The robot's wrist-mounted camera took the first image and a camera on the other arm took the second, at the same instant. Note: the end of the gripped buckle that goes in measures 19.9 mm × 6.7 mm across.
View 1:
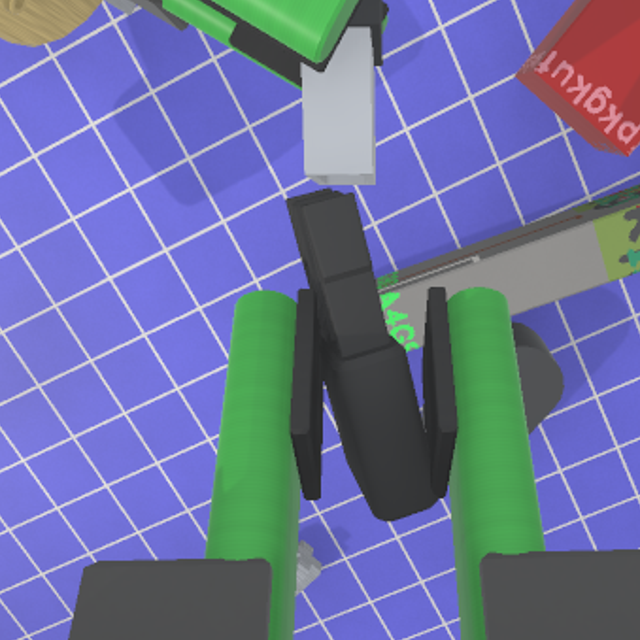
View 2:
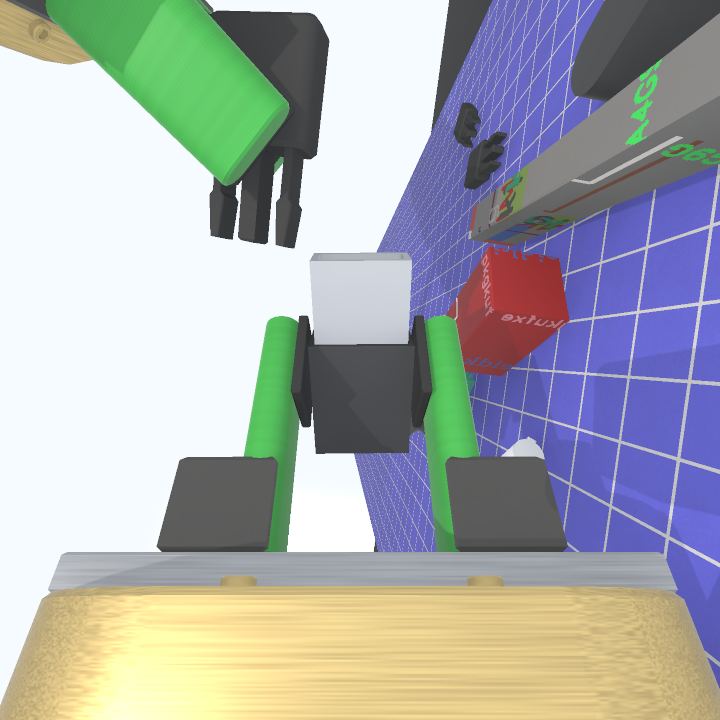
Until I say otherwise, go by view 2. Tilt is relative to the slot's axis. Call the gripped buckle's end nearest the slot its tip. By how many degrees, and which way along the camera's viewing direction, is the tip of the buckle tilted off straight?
11° toward the camera

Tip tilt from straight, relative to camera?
11° toward the camera.

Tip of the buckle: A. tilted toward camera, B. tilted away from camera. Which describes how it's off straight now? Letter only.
A

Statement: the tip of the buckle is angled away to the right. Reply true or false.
false

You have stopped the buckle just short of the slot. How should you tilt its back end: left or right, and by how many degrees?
Left, 10°

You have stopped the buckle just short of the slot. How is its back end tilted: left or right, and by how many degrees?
Right, 10°

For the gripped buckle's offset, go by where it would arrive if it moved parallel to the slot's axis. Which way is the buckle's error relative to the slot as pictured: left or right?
Left

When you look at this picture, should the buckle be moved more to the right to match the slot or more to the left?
right

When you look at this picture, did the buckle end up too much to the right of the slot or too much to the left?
left
